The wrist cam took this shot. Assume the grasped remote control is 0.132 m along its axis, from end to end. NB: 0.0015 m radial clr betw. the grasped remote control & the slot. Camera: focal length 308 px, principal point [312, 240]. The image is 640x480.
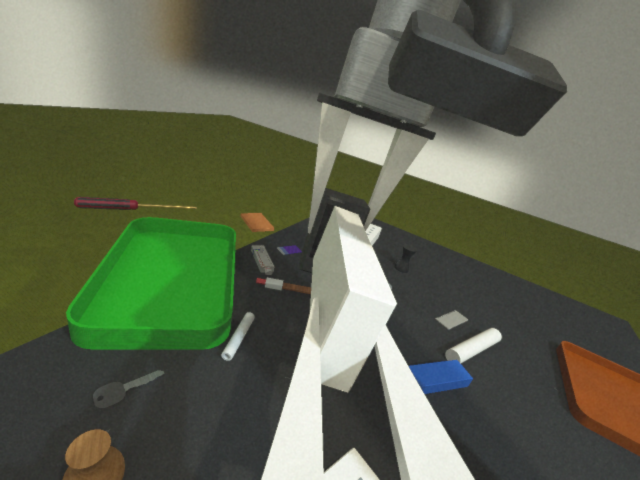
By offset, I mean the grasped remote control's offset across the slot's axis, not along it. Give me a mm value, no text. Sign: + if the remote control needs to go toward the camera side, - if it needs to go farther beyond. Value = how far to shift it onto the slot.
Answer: -3.2
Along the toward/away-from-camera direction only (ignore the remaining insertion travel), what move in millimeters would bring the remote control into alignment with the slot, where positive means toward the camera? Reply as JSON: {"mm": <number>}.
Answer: {"mm": -3.2}
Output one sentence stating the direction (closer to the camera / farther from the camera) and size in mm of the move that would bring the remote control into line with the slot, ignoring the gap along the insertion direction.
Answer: Move it 3.2 mm farther from the camera.
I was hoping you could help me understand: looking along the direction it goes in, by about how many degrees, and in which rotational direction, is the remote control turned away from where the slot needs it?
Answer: 3° clockwise
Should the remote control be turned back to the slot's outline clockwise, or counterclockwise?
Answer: counterclockwise
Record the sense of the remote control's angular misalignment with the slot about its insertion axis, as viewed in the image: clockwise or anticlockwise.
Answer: clockwise
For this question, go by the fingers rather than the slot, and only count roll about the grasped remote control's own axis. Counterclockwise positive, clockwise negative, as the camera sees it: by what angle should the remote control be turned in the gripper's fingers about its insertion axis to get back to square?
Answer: 22°
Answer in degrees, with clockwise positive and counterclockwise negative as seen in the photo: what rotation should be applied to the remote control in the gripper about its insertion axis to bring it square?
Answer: -22°
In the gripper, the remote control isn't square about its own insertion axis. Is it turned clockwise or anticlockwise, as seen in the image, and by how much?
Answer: clockwise, 22°
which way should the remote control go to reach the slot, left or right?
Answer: left
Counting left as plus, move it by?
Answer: 3.6 mm
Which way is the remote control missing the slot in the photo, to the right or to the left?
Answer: It's missing it to the right.
